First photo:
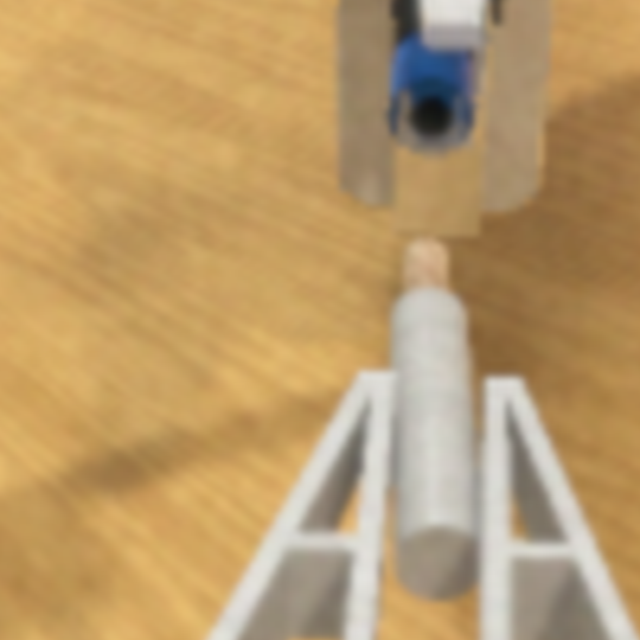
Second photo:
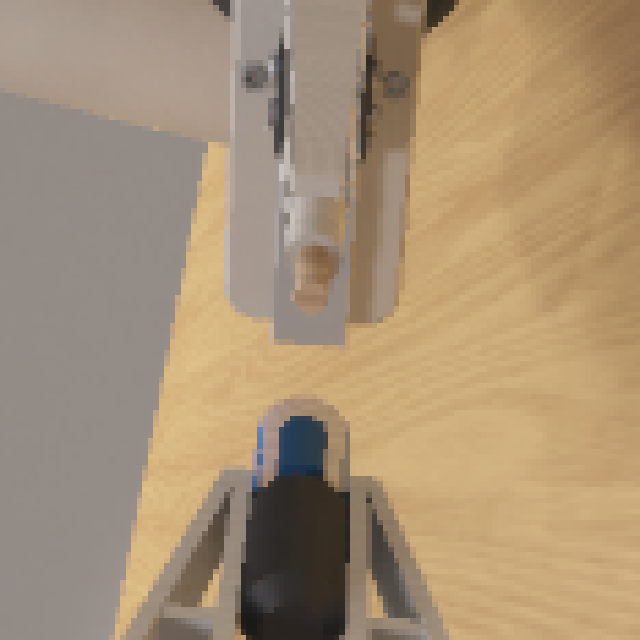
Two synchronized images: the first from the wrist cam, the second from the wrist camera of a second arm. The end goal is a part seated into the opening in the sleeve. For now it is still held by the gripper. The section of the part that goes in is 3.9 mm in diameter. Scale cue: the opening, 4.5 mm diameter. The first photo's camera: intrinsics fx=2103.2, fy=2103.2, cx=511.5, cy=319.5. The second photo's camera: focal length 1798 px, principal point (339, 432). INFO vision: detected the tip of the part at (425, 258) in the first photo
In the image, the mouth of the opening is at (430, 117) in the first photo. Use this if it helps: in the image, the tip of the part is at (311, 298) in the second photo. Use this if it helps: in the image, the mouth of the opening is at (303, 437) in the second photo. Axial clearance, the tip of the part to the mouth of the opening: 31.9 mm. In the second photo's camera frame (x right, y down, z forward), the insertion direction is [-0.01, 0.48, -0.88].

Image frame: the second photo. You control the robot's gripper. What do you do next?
Tilt the part's tail end 2° toward the camera, pivoting on its tip. Then guide it straight in.
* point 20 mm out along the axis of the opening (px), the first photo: (427, 201)
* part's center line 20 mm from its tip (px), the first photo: (430, 371)
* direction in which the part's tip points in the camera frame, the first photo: [-0.06, -0.48, 0.88]
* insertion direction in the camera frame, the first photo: [-0.02, -0.48, 0.88]
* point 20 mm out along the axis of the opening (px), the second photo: (309, 345)
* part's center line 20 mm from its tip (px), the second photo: (315, 235)
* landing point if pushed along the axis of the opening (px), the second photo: (302, 437)
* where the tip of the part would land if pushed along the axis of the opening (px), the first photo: (430, 117)
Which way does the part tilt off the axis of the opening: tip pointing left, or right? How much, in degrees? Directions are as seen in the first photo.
2° left
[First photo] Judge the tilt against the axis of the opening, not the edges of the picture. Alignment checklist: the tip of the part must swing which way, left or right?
right
